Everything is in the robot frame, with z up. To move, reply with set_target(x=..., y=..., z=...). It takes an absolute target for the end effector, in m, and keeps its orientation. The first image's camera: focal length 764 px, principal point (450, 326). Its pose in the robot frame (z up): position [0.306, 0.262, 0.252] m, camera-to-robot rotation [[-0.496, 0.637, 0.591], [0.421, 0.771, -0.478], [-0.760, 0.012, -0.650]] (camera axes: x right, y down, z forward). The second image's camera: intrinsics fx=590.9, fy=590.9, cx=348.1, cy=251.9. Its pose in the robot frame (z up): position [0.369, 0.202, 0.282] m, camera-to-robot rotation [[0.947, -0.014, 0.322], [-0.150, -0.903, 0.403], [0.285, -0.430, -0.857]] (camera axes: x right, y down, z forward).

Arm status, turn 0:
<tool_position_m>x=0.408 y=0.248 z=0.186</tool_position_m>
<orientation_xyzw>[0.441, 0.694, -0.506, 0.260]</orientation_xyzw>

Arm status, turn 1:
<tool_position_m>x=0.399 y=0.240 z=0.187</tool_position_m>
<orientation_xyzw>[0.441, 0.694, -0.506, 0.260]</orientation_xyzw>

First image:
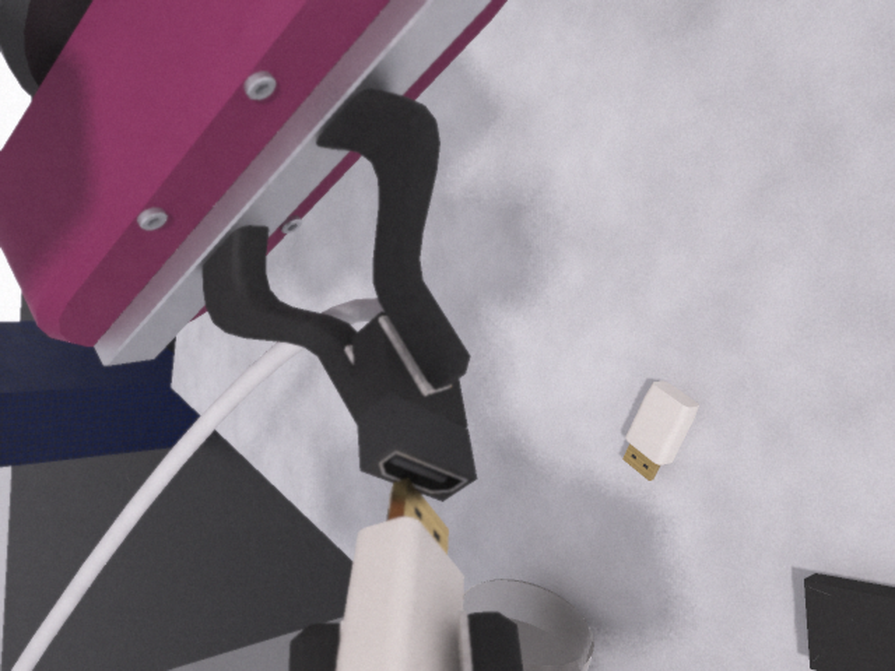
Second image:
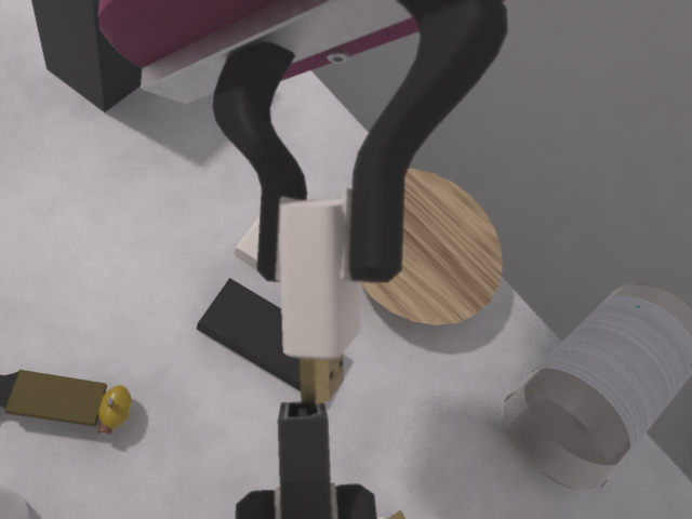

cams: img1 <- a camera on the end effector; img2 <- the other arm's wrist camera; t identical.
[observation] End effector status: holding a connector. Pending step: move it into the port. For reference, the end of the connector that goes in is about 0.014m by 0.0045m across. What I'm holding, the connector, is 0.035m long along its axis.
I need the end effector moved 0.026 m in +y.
set_target(x=0.399, y=0.266, z=0.187)
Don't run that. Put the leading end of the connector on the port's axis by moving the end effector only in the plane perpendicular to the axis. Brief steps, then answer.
Now at x=0.399 y=0.240 z=0.187
Move by x=-0.005 y=-0.001 z=0.002
x: 0.399 - 0.005 = 0.394
y: 0.240 - 0.001 = 0.239
z: 0.187 + 0.002 = 0.189
Answer: set_target(x=0.394, y=0.239, z=0.189)
